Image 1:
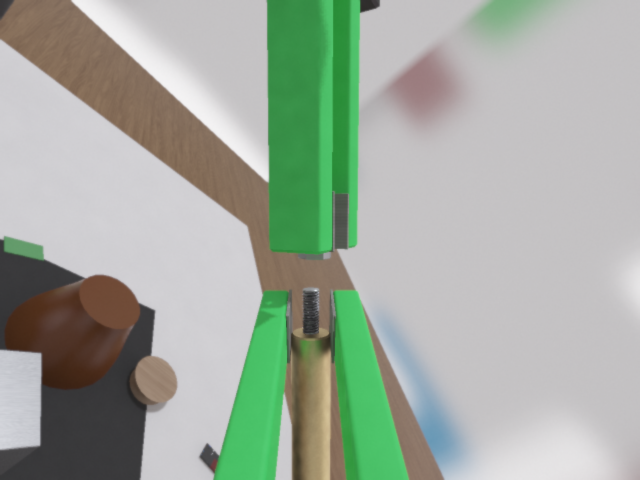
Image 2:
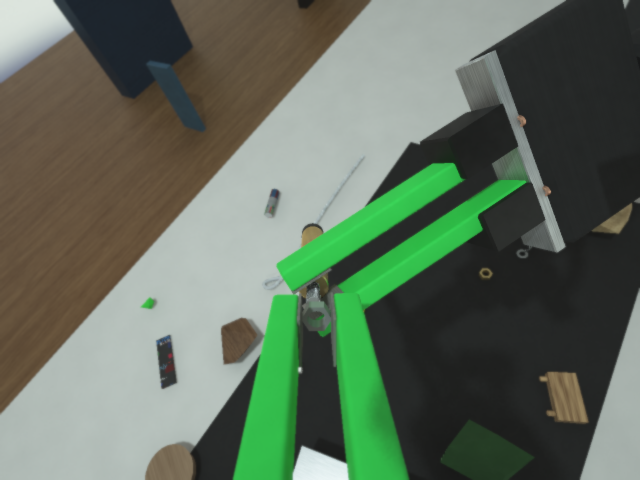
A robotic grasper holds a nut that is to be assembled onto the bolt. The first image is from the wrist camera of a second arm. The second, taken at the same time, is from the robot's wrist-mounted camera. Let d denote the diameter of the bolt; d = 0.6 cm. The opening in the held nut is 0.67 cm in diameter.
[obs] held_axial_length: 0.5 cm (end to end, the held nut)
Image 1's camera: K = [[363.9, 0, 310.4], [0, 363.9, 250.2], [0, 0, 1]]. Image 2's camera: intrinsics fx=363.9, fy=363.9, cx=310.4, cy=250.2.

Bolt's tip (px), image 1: (310, 289)
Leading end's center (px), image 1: (314, 258)
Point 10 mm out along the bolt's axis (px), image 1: (310, 260)
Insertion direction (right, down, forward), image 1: [0.00, 1.00, 0.09]
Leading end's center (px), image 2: (316, 312)
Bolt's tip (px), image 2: (313, 303)
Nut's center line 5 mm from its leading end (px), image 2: (316, 319)
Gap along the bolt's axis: 11 mm
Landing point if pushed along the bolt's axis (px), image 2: (316, 298)
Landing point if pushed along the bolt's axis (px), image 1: (314, 290)
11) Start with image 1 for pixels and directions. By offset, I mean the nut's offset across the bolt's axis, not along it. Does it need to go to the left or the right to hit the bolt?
left
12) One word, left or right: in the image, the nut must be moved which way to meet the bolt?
left
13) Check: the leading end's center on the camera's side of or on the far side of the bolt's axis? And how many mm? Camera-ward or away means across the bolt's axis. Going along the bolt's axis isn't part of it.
Camera's side, 2 mm
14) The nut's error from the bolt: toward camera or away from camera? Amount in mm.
Toward camera, 2 mm.
